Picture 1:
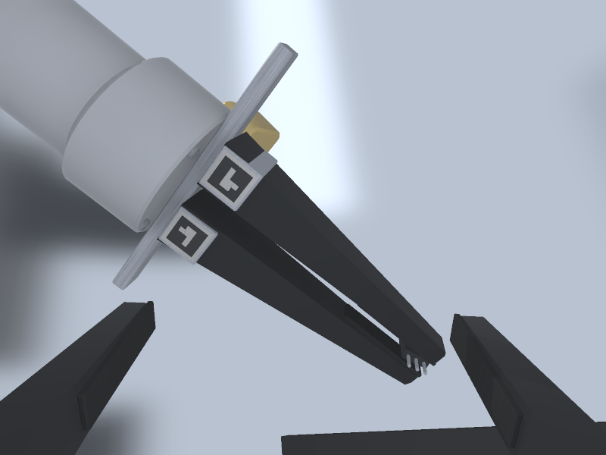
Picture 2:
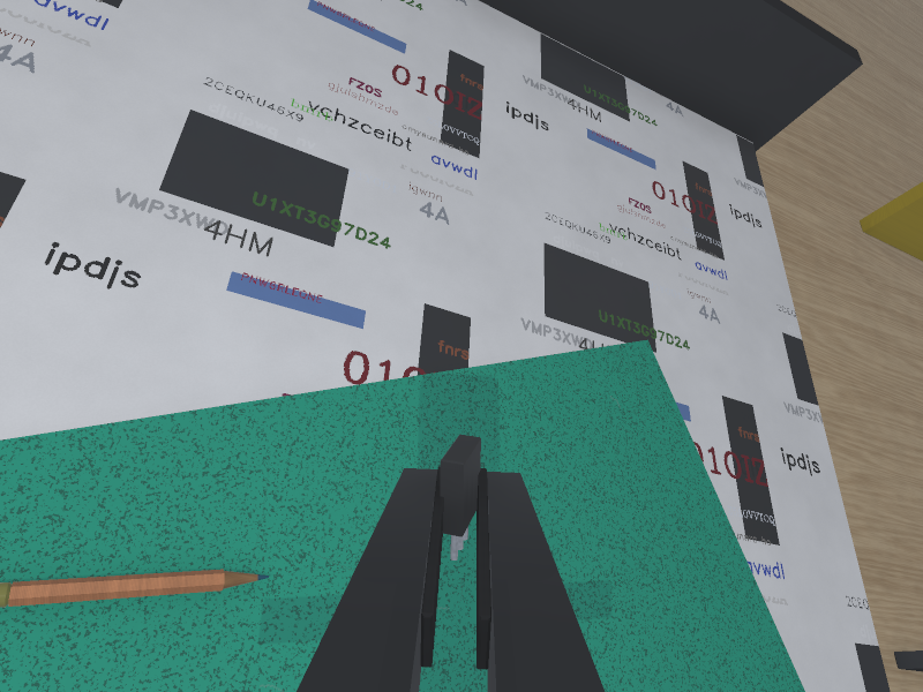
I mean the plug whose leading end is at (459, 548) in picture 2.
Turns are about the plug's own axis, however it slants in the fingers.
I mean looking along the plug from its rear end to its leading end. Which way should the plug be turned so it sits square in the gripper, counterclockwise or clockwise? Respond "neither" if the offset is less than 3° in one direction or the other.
counterclockwise
